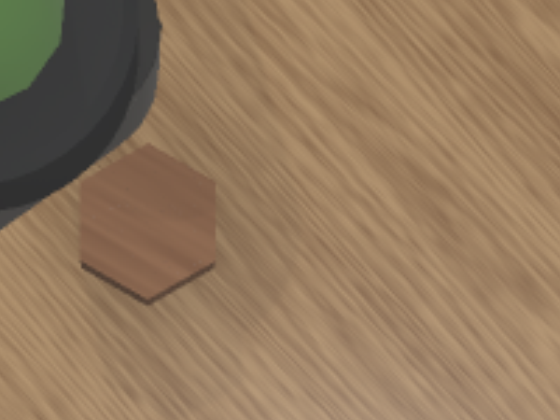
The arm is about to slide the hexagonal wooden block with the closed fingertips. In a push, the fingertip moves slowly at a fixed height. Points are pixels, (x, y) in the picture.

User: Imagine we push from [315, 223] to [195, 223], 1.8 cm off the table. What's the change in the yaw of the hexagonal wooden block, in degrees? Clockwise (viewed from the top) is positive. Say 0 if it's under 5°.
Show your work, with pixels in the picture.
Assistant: In the picture, it goes mostly left.
The center of mass is at [147, 226].
The push's line passes through the center of mass.
Pushing left, through the center of mass, slides it with almost no turn.
Answer: 0
